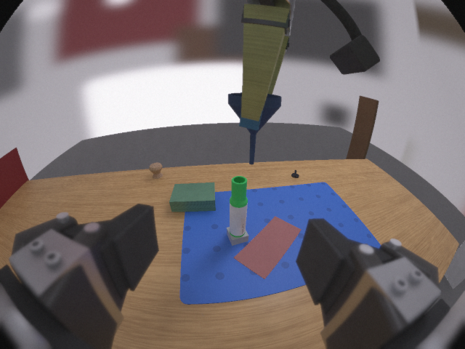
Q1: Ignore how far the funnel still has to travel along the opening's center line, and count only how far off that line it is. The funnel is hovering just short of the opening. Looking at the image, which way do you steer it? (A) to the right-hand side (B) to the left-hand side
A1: B

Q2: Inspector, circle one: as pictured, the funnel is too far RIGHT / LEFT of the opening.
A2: Right
